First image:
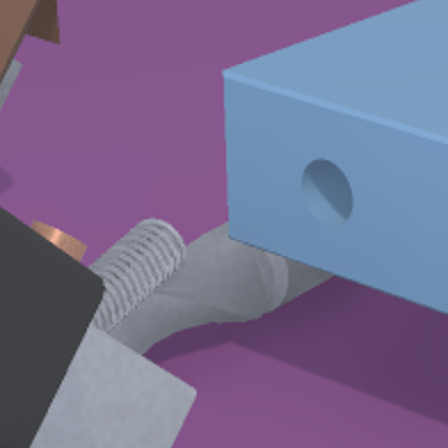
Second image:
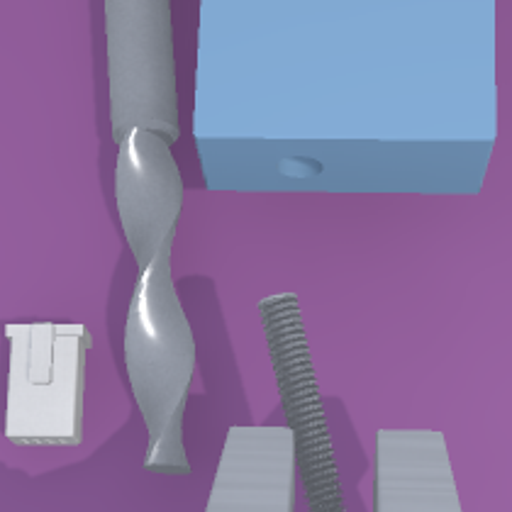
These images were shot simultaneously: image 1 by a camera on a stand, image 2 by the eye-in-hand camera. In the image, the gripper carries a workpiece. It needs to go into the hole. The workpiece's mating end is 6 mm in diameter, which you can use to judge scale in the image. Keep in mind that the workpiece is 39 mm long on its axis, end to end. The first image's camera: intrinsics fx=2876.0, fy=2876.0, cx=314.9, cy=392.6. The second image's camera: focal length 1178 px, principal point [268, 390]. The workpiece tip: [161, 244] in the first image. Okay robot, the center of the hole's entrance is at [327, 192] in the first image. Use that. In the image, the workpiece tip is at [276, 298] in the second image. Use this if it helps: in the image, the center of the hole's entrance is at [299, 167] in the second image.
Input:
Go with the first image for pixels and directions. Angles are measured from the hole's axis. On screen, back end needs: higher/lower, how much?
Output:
Higher, 13°

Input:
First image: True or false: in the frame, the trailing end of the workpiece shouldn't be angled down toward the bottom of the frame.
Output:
True

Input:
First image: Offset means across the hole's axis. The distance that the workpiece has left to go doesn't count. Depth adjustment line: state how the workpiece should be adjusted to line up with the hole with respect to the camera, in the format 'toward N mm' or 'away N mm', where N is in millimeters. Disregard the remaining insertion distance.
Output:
toward 2 mm

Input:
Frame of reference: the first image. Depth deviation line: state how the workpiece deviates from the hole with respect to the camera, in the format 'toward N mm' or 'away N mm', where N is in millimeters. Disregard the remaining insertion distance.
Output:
away 2 mm

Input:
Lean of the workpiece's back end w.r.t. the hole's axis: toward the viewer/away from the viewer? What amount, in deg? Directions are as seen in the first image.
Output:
Toward, 10°

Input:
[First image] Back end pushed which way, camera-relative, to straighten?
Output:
Away from the camera.
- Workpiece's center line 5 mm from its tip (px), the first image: [134, 268]
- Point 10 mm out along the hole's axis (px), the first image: [257, 221]
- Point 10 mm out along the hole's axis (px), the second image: [297, 230]
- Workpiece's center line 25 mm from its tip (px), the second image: [317, 469]
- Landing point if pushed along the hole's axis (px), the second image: [281, 166]
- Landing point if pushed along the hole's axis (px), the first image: [308, 184]
